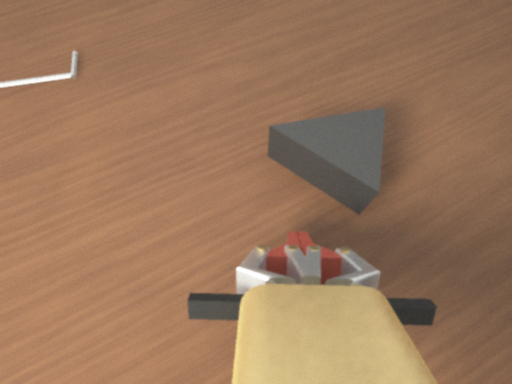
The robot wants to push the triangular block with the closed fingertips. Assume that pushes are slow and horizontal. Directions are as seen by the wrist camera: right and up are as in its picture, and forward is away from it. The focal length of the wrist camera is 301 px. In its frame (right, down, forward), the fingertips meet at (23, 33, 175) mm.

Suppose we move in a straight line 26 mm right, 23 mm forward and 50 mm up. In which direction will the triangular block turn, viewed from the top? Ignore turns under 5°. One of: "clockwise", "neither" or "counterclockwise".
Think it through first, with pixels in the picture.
The push goes from (296, 248) to (330, 165).
In the picture, it goes mostly up.
The center of mass is at (336, 155). Projected to the push's height, it's at (333, 161).
The push's line passes through the center of mass.
Pushing up, through the center of mass, slides it with almost no turn.
Answer: neither

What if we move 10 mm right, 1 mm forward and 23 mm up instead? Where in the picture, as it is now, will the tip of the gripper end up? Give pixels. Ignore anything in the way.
(312, 209)

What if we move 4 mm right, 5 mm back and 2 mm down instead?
(305, 253)

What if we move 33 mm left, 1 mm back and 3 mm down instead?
(239, 254)
